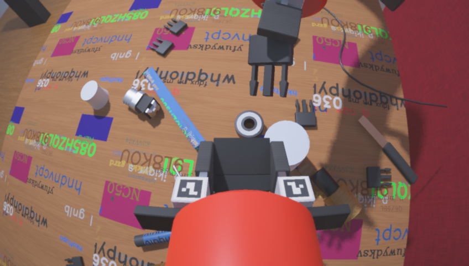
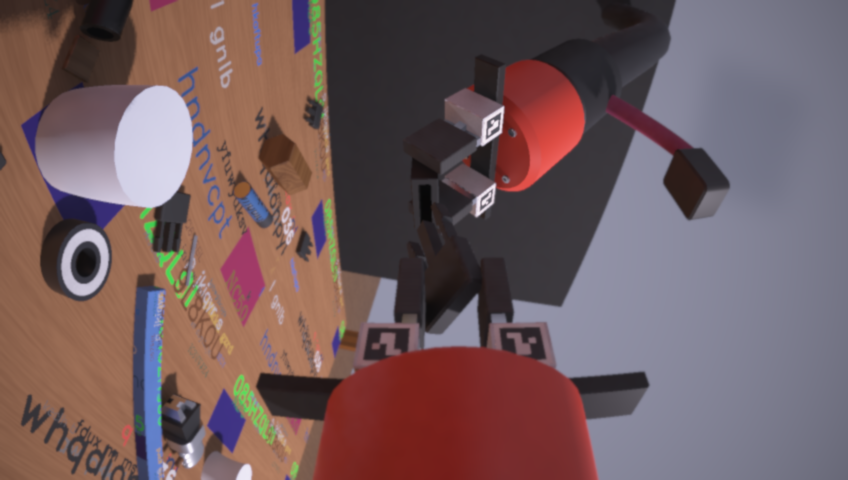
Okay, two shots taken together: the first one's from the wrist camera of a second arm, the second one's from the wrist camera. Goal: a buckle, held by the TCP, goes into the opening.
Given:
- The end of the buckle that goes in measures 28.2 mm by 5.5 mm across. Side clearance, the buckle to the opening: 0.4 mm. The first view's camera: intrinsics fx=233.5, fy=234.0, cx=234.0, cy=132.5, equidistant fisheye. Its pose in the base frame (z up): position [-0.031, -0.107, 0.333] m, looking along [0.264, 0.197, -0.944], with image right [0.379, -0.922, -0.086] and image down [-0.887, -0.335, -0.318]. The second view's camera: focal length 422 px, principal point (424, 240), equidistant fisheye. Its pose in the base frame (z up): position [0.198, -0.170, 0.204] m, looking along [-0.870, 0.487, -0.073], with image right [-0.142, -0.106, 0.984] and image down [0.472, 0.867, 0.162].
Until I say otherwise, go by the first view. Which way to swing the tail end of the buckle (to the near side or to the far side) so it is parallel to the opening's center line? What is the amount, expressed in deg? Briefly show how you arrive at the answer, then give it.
Tip at (267, 96)
30 mm back along its center line: (270, 53)
If it were straight, that would be at (265, 57)
The difference has a component of 5.2 px to the near side
At about 0.67 px/mm, that's 5.2 / 0.67 = 7.8 mm
Its tail end leans asin(7.8 / 30) = 15° that way, so its tip points to the far side
Answer: Far side, 15°
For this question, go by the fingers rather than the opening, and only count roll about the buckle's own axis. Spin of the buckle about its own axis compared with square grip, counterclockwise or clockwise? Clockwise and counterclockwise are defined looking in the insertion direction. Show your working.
Across its tip, its midline runs from (251, 95) to (285, 97)
Square in the fingers, that would run from (249, 94) to (285, 98)
So it's rolled about 30° clockwise
Answer: Clockwise
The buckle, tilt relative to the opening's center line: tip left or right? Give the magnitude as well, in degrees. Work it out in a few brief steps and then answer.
Tip at (267, 96)
30 mm back along its center line: (270, 53)
If it were straight, that would be at (265, 57)
The difference has a component of 4.0 px right
At about 1.4 px/mm, that's 4.0 / 1.4 = 2.9 mm
Its tail end leans asin(2.9 / 30) = 6° that way, so its tip points left
Answer: Left, 6°
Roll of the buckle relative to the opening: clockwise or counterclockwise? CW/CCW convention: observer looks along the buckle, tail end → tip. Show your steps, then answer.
Across its tip, its midline runs from (251, 95) to (285, 97)
Matched to the opening, that would run from (249, 94) to (285, 98)
So it's rolled about 31° clockwise
Answer: Clockwise
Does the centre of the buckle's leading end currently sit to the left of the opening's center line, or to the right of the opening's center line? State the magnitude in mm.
Right, 18.0 mm
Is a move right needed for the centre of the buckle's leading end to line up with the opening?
No
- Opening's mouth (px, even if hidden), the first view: (241, 139)
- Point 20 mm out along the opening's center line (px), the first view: (241, 109)
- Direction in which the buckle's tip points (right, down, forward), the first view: [-0.07, 0.99, 0.09]
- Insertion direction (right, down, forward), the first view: [0.00, 0.98, -0.18]
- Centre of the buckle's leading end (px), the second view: (425, 225)
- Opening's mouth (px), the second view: (425, 205)
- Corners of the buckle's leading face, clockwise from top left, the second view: (434, 201), (445, 204), (416, 247), (405, 245)
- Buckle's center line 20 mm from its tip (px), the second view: (437, 260)
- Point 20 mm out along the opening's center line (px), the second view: (424, 236)
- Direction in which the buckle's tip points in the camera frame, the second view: [-0.24, -0.70, 0.68]
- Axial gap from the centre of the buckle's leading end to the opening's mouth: 29.2 mm
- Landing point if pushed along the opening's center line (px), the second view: (426, 178)
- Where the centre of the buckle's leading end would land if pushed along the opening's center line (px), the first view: (269, 138)
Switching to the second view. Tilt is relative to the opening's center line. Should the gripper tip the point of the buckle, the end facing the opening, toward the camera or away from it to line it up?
Toward the camera
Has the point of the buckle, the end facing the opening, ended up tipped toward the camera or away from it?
Away from it
